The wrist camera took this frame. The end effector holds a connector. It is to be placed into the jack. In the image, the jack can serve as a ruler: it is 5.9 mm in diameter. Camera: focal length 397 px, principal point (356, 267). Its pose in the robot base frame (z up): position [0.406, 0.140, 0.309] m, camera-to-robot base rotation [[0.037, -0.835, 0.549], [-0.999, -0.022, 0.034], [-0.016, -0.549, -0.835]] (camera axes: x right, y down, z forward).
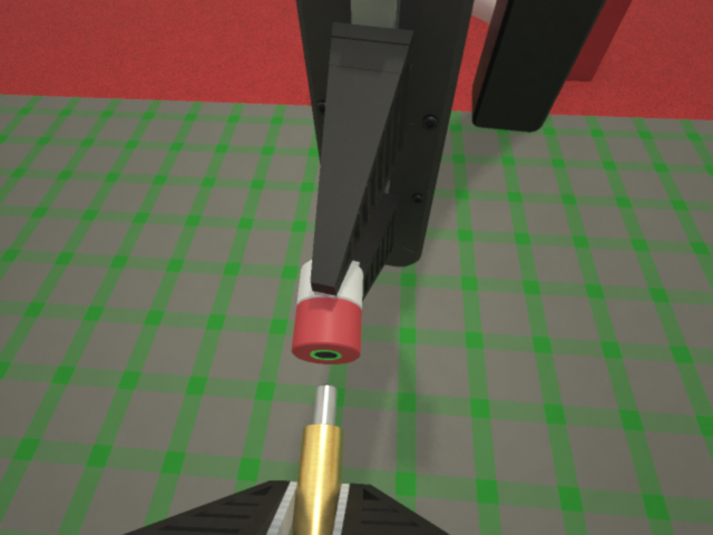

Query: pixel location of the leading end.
(326, 386)
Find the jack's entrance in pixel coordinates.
(325, 355)
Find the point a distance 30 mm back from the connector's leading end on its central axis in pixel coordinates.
(315, 522)
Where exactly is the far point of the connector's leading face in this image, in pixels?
(326, 389)
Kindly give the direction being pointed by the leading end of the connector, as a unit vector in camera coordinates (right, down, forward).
[0.03, -0.79, 0.61]
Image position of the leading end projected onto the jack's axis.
(324, 378)
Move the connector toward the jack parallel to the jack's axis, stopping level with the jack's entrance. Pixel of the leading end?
(328, 363)
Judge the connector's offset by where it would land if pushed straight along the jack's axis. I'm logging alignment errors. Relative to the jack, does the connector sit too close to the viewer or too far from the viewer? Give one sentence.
It sits too far from the viewer.
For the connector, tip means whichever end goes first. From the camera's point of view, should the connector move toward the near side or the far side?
Toward the near side.
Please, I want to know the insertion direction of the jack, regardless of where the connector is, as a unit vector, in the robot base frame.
[1.00, 0.00, 0.06]
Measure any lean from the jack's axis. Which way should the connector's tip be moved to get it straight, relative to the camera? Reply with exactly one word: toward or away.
toward
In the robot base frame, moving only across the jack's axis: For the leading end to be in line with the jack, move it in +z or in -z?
+z
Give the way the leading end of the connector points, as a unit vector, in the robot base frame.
[1.00, 0.00, -0.08]
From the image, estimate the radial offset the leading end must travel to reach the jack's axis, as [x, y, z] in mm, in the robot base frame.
[-0.5, 0.1, 7.6]
